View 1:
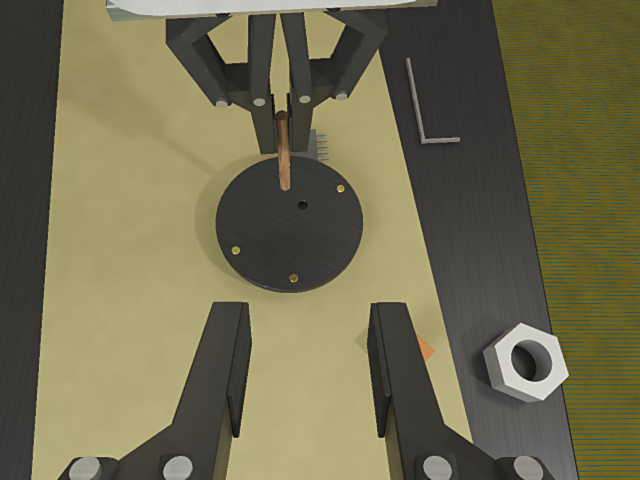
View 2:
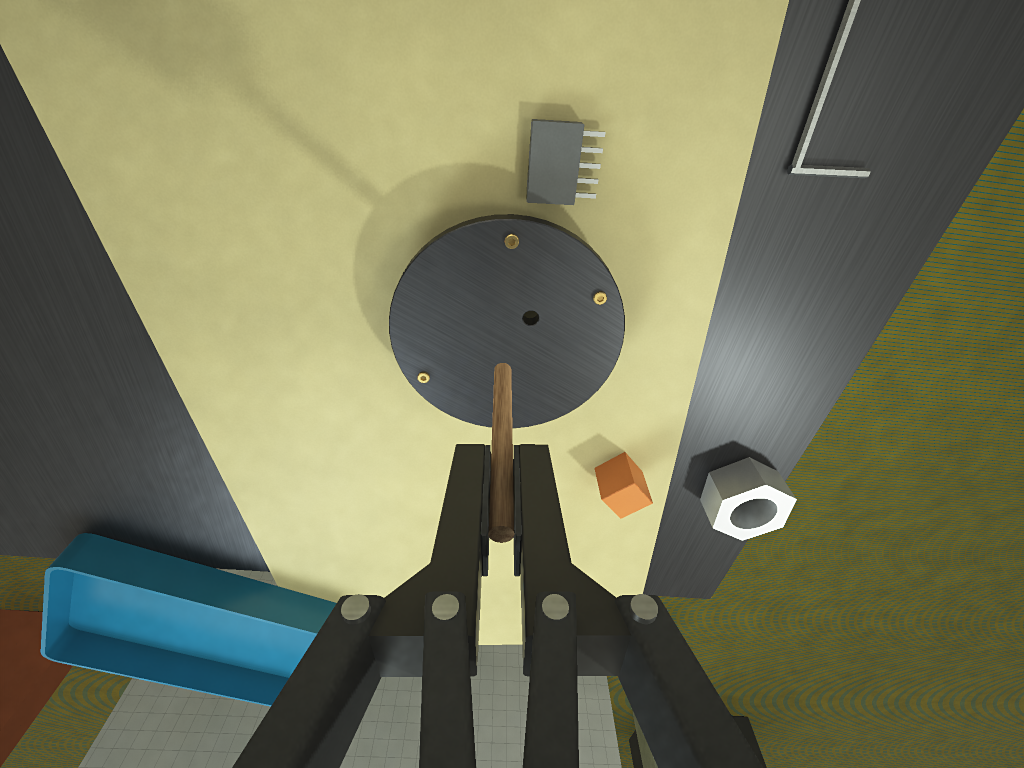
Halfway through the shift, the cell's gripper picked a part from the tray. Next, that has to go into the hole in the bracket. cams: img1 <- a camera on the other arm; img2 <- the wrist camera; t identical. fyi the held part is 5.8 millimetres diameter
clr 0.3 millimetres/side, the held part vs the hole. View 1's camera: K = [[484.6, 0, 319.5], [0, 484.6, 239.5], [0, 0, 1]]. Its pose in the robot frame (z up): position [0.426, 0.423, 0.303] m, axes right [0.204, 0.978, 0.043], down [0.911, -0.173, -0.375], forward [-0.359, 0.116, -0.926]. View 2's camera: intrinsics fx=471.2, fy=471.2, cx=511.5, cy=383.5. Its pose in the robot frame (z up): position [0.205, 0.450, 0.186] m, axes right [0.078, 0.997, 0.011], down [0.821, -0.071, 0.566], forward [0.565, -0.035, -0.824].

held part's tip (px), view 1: [285, 186]
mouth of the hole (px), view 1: [302, 205]
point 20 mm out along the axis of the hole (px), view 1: [303, 190]
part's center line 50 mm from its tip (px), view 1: [282, 137]
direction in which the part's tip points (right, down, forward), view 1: [-0.04, 0.37, 0.93]
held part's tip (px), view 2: [502, 370]
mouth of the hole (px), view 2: [530, 318]
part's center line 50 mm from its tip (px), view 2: [501, 477]
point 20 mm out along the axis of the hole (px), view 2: [533, 343]
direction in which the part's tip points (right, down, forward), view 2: [-0.01, -0.57, 0.82]
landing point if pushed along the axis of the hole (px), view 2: [503, 324]
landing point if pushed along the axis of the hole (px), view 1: [286, 210]

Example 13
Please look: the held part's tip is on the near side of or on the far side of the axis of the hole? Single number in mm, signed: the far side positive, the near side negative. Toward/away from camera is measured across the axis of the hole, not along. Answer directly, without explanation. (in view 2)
+2

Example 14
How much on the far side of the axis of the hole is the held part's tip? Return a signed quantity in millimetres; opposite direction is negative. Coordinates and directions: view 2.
+2
